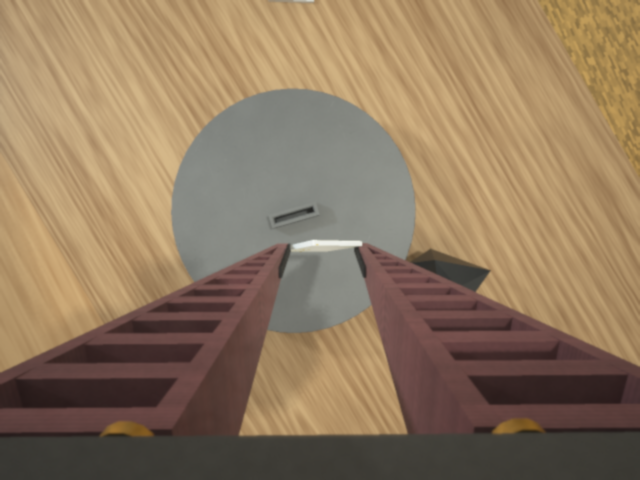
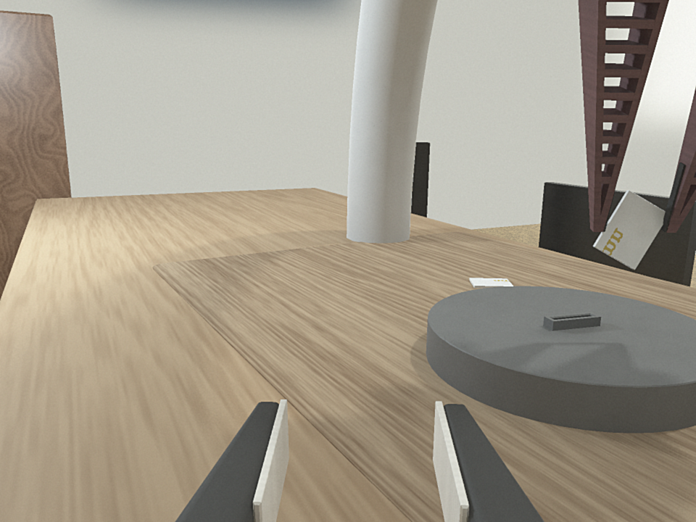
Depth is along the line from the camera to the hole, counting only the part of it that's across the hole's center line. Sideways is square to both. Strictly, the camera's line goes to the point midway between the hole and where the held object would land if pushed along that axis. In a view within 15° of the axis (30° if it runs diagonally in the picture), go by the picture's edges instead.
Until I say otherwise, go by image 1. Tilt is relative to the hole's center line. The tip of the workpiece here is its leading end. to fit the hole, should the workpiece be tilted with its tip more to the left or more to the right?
right

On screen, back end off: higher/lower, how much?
Higher, 6°

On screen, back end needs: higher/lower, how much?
Lower, 6°

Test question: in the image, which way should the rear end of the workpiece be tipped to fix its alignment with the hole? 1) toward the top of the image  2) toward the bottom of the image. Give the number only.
2

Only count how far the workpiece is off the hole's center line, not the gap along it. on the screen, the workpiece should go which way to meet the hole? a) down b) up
b

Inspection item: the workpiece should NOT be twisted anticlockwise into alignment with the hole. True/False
False

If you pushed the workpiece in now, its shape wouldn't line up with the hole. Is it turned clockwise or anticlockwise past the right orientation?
It's turned clockwise past it.

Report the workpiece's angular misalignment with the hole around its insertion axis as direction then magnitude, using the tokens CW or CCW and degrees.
CW 16

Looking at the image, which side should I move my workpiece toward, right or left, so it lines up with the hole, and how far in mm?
Left, 9 mm

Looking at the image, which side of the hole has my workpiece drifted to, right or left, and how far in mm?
Right, 9 mm

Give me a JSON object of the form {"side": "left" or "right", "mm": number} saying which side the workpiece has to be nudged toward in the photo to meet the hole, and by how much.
{"side": "left", "mm": 9}
